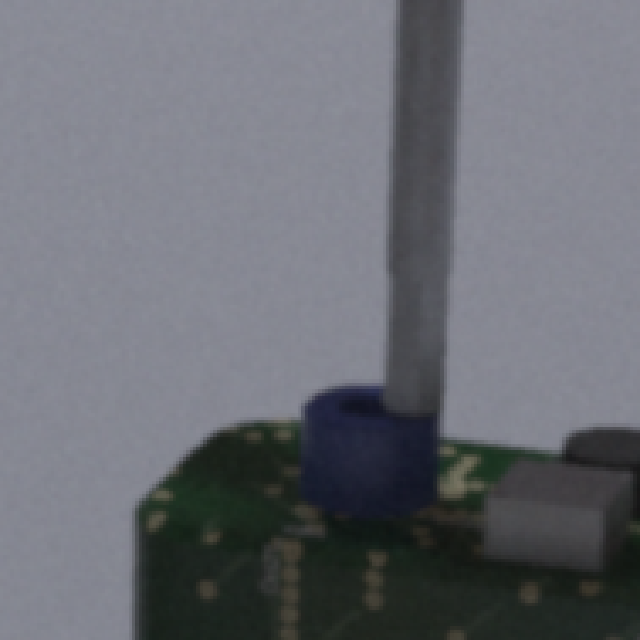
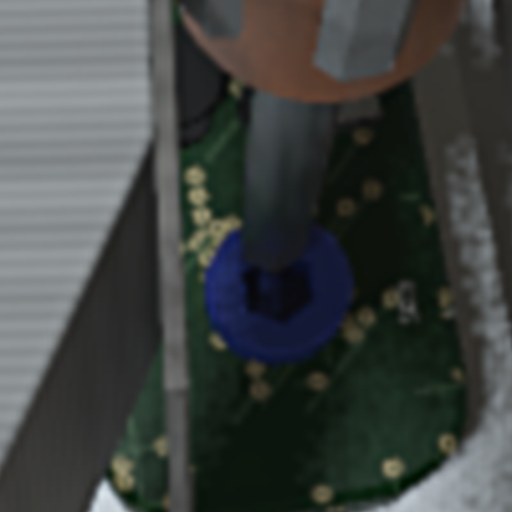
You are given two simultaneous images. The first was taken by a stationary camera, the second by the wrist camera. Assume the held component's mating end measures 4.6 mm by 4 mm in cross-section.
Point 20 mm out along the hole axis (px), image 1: (379, 129)
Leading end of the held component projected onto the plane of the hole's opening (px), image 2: (271, 242)
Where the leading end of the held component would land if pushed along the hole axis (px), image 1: (413, 410)
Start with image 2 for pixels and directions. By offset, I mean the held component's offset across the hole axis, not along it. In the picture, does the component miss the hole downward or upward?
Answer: It misses upward in the picture.
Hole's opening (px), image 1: (372, 405)
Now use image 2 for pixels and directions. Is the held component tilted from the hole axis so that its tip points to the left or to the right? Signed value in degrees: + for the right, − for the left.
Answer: 0
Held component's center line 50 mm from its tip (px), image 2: (300, 80)
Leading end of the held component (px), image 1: (413, 408)
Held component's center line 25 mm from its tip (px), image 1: (427, 61)
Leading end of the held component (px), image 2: (271, 241)
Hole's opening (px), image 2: (278, 284)
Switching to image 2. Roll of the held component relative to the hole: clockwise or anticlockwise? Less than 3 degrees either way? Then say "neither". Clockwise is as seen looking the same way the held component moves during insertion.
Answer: Clockwise
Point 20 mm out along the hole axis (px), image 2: (290, 240)
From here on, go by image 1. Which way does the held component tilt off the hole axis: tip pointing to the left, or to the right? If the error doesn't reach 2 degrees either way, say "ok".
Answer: ok
